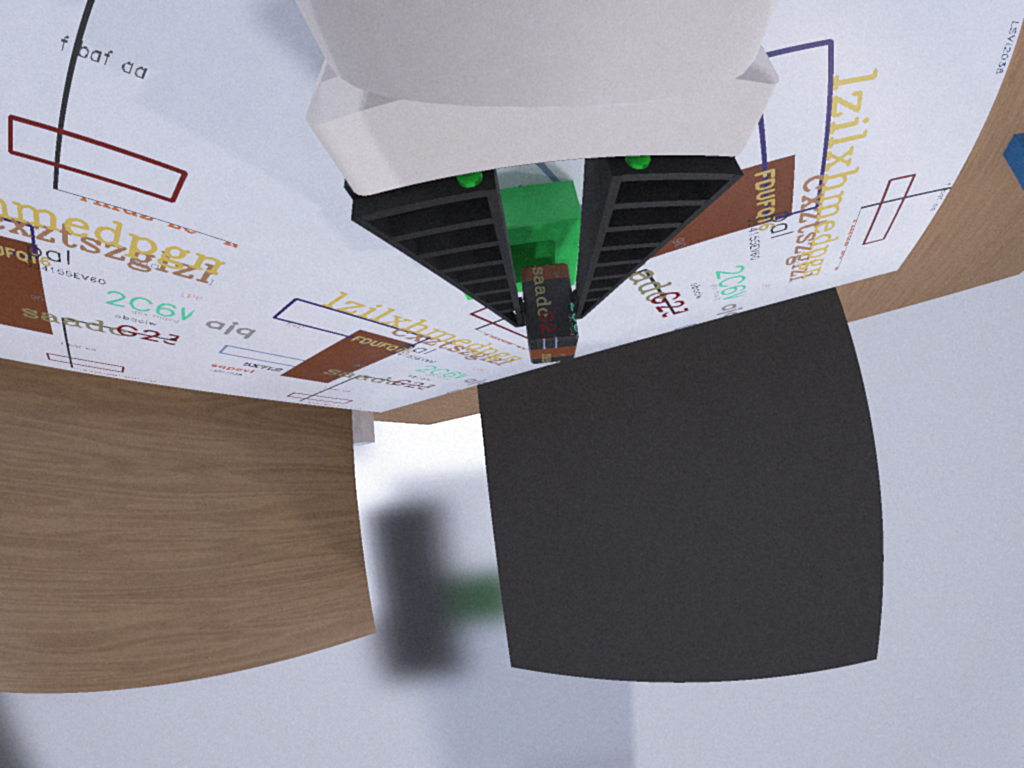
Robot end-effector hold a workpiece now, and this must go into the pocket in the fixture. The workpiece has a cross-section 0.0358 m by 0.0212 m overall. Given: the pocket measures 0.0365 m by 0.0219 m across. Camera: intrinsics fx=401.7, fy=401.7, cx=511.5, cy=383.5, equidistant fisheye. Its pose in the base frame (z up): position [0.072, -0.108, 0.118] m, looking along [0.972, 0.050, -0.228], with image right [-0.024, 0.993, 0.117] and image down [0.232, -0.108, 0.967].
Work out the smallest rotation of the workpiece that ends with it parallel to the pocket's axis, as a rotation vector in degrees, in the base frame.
[-2, -1, 0]
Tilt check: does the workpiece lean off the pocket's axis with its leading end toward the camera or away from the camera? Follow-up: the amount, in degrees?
1° toward
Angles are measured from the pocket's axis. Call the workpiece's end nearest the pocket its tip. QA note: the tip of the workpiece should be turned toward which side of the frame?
Left
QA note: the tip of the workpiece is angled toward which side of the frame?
Right
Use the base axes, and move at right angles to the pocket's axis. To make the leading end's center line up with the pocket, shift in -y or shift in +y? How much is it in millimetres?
4.9 mm -y
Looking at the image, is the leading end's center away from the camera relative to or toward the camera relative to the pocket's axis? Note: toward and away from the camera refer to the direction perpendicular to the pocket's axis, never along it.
Away
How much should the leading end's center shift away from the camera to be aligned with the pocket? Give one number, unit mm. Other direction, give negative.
-4.3
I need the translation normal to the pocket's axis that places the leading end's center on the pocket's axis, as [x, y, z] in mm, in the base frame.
[-3.5, -4.9, 0.0]
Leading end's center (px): (544, 281)
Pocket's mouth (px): (532, 263)
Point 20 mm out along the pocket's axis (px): (538, 300)
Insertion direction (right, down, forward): [-0.12, -0.97, 0.23]
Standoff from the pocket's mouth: 8.8 mm
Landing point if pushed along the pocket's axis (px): (541, 266)
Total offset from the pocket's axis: 6.0 mm
